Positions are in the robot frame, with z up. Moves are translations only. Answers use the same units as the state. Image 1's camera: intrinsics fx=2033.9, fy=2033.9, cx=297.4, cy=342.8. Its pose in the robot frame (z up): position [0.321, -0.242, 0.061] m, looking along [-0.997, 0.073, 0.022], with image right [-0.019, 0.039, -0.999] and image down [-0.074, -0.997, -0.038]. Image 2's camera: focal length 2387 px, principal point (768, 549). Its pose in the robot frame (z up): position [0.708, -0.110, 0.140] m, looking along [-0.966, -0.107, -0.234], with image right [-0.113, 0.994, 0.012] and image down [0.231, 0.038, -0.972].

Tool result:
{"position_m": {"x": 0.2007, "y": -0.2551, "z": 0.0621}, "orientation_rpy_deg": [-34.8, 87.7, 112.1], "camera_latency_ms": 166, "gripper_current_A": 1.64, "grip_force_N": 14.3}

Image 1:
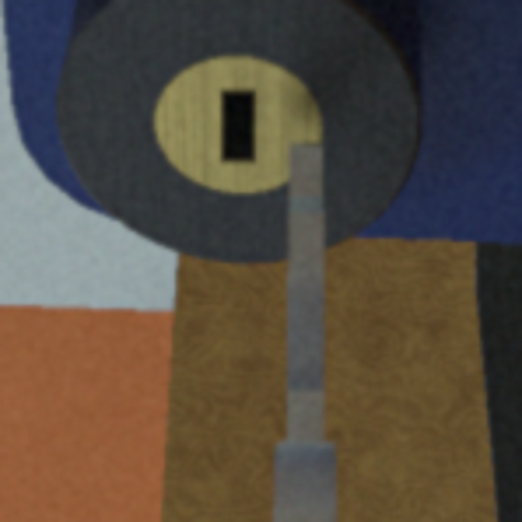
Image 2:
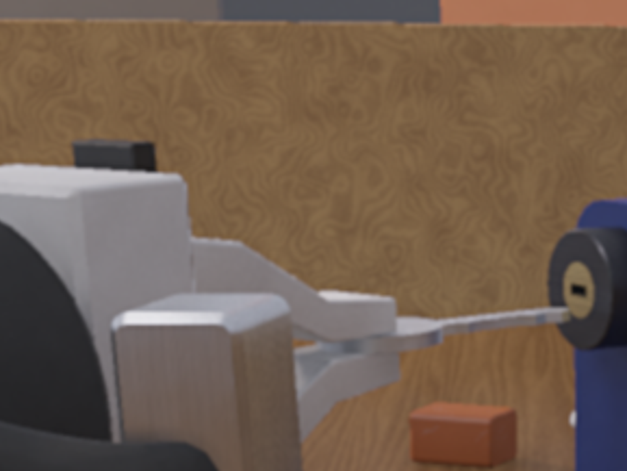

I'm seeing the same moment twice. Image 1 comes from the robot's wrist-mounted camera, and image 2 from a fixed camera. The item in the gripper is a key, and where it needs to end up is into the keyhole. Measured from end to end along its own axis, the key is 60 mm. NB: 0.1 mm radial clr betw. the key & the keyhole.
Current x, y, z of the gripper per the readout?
{"x": 0.2007, "y": -0.2551, "z": 0.0621}
